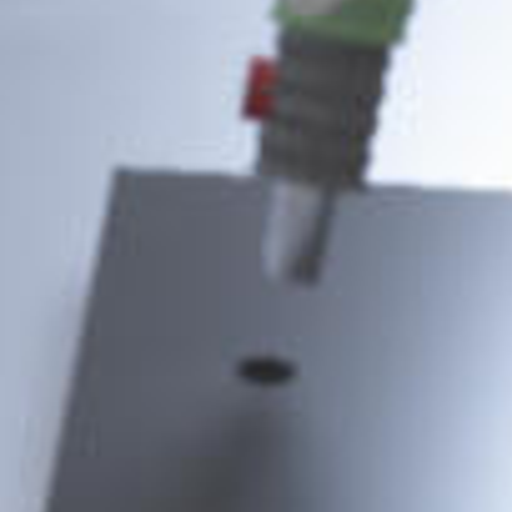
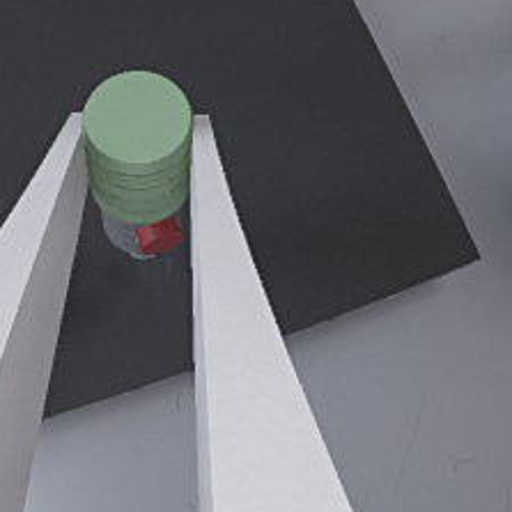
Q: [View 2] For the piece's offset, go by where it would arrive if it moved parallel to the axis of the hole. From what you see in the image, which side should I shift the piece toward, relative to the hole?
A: The right
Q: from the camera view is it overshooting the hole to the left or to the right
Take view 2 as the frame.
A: to the left
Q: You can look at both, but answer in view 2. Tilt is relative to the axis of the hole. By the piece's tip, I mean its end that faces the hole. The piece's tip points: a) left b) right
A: b
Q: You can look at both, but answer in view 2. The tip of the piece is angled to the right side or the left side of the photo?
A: It is angled to the right side.
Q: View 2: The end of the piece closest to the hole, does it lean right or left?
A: It leans right.
